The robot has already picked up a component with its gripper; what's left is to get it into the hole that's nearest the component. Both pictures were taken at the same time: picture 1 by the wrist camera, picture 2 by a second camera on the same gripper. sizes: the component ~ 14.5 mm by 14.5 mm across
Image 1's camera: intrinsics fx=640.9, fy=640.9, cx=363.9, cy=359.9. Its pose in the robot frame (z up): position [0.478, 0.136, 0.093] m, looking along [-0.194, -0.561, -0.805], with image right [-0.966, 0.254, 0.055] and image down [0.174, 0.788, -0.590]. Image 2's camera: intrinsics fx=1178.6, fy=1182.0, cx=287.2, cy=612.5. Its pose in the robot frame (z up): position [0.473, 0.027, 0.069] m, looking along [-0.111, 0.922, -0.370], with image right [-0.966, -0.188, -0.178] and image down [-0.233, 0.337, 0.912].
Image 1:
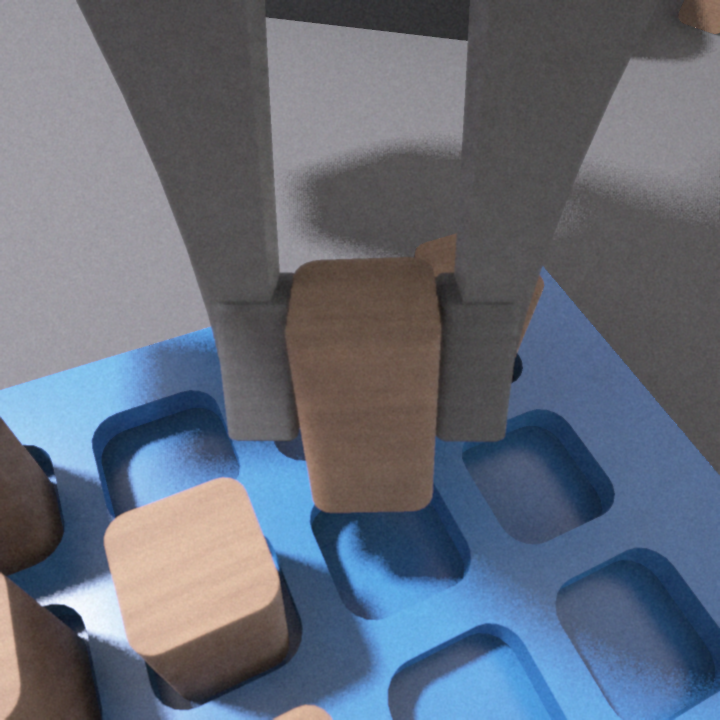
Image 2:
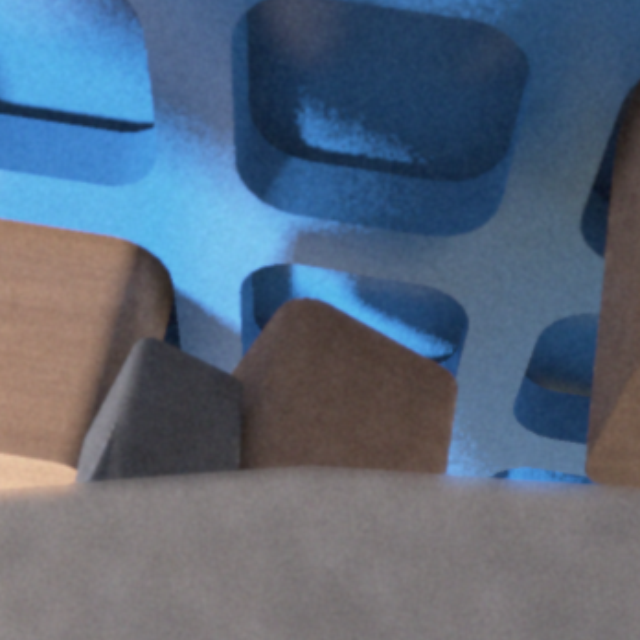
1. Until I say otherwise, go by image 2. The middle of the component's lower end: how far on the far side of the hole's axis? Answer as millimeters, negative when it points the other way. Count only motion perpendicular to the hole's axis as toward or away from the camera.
-7
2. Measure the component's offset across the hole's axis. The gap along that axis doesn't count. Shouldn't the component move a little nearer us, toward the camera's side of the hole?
No
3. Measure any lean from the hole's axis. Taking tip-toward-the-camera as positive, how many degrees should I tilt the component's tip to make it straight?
12 degrees
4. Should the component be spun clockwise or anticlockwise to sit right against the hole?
anticlockwise
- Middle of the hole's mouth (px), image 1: (389, 536)
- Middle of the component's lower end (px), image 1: (371, 462)
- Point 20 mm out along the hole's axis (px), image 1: (405, 467)
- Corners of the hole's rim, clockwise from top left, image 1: (299, 502), (418, 455), (483, 571), (355, 632)
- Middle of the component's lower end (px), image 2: (334, 394)
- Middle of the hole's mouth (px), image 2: (349, 345)
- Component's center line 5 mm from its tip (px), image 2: (323, 444)
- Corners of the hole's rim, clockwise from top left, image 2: (238, 255), (478, 293), (444, 421), (243, 388)
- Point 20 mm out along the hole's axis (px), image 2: (307, 565)
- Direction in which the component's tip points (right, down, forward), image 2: [0.18, -0.81, 0.56]
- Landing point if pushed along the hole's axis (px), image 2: (354, 294)
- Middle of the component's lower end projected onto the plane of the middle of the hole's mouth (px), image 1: (367, 493)
